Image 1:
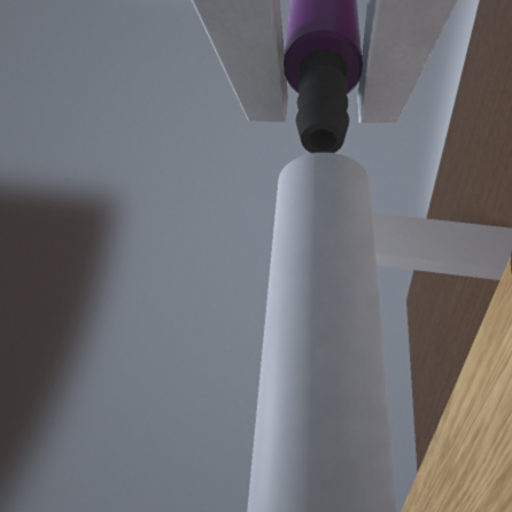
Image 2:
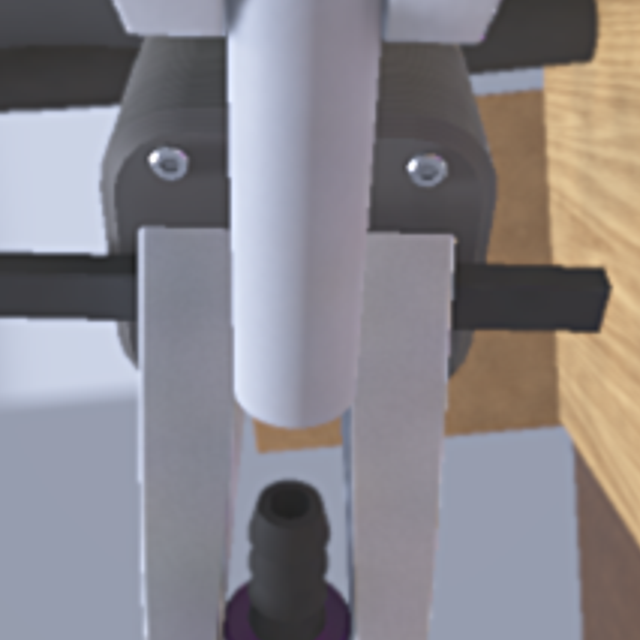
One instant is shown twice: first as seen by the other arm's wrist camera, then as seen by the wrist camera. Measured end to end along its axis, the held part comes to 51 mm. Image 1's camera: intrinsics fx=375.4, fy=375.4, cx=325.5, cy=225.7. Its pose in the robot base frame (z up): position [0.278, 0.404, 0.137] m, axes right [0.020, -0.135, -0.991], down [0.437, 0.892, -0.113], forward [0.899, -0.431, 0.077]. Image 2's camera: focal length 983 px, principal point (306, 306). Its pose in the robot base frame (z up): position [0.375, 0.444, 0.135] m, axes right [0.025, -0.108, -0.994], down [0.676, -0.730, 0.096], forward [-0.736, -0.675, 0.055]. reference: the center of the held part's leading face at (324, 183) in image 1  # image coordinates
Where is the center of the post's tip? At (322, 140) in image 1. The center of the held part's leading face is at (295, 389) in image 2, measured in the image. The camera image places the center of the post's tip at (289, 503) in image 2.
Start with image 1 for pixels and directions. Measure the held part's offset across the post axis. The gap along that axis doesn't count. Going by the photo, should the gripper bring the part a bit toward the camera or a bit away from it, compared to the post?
A bit away from the camera, 3.3 mm.
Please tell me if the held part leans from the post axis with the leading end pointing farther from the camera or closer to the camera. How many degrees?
0°
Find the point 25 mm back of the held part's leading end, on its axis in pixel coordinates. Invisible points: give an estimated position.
(322, 420)
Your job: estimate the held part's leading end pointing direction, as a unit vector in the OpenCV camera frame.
[0.00, -0.83, 0.56]
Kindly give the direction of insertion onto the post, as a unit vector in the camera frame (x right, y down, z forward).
[0.00, -0.83, 0.56]
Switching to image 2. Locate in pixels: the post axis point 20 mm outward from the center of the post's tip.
(293, 326)
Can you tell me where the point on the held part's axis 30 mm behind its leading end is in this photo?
(303, 61)
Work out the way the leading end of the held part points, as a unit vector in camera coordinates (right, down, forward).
[-0.03, 0.82, 0.57]
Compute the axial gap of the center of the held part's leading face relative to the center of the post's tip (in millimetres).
10.7 mm
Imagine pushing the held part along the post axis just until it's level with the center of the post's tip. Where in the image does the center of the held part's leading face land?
(293, 477)
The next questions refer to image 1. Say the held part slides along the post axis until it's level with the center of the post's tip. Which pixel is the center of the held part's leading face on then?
(324, 121)
